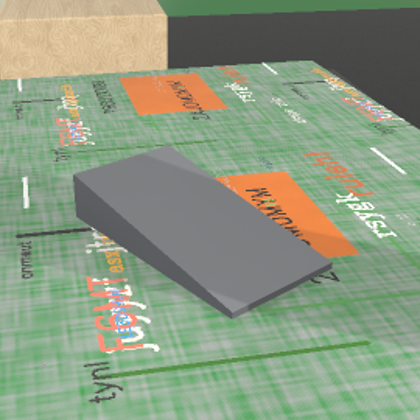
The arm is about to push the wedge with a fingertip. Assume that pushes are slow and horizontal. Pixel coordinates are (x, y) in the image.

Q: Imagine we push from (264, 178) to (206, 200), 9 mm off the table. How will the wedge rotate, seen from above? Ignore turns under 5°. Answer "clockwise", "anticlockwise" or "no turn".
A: no turn

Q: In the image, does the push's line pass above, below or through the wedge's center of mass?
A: Through it

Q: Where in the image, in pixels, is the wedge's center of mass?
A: (175, 215)

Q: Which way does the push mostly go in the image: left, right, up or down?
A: left
